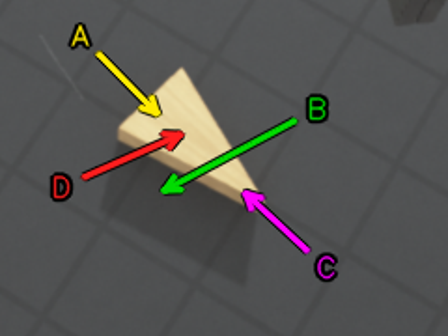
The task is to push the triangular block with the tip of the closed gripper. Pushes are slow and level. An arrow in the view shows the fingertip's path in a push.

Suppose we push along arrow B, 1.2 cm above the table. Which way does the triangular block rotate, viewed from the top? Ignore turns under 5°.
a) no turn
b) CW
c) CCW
b

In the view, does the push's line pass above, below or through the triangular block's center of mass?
Below it

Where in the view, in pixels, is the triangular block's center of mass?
[186, 137]

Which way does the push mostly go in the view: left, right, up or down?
left
